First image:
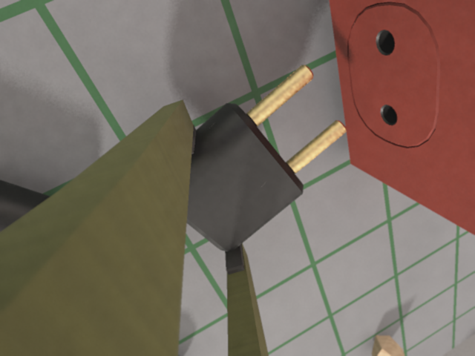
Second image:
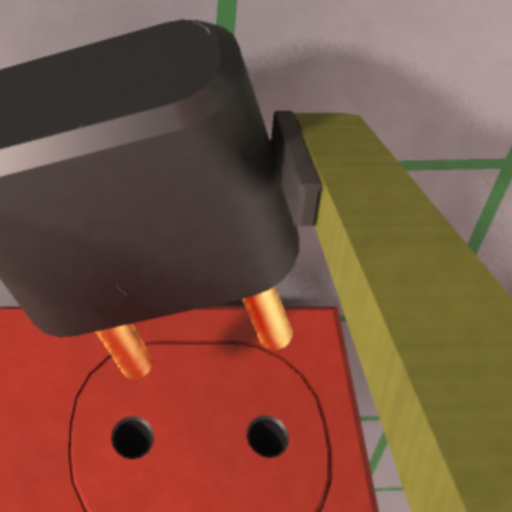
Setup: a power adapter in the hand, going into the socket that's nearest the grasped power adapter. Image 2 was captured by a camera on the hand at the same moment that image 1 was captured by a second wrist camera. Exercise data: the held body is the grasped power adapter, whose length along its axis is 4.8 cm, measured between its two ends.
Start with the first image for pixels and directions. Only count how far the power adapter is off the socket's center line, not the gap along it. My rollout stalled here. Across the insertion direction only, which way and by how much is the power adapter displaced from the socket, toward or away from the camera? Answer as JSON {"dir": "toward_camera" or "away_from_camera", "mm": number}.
{"dir": "away_from_camera", "mm": 4.8}

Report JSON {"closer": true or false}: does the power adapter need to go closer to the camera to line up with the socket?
{"closer": true}

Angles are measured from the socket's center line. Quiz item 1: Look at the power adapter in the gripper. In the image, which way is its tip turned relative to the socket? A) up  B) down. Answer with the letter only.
A

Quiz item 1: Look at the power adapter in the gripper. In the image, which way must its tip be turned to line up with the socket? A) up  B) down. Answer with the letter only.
B

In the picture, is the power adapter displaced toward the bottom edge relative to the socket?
No

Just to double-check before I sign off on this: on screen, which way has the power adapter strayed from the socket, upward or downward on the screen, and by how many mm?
Upward, 2.2 mm

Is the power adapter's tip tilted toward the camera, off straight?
Yes.

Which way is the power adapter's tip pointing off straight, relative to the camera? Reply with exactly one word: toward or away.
toward

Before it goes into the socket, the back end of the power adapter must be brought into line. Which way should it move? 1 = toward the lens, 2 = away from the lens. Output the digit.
1
